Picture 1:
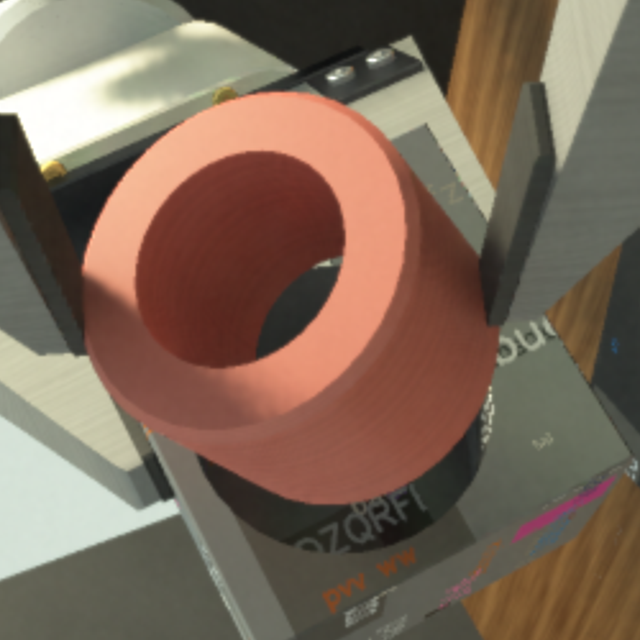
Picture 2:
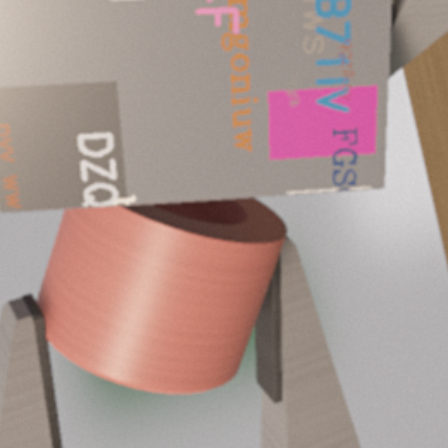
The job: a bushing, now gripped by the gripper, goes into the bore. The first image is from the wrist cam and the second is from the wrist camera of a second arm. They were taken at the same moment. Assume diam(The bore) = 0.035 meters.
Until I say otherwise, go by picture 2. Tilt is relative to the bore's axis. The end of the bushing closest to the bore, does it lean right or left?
It leans right.
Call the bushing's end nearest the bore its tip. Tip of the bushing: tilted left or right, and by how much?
Right by 21°
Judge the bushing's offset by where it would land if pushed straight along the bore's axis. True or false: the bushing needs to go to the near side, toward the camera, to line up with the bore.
False
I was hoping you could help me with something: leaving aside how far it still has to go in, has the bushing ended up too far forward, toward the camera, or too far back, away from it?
forward
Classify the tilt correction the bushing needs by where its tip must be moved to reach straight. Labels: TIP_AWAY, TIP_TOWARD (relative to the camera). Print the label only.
TIP_TOWARD
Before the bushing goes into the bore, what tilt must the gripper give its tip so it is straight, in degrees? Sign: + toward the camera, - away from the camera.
+10°
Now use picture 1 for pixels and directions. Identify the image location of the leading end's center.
x=344, y=346
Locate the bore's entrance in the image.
x=340, y=403
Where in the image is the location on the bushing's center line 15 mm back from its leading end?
x=284, y=296
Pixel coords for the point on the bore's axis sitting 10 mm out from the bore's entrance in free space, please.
x=341, y=373
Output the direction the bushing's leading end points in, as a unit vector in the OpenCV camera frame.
[0.36, 0.32, 0.88]
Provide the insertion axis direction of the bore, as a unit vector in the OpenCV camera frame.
[-0.04, 0.36, 0.93]
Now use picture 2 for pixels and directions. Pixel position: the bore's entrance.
x=171, y=117
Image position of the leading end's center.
x=184, y=196
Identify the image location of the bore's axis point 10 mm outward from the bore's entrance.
x=175, y=176
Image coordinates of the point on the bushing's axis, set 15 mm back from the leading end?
x=156, y=282
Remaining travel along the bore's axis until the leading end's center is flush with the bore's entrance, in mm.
12.7 mm
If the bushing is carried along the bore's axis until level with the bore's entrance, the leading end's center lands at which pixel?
x=179, y=121
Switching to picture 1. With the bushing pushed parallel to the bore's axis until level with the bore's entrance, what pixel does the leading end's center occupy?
x=343, y=386
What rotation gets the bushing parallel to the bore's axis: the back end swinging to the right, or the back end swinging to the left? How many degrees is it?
23 degrees right
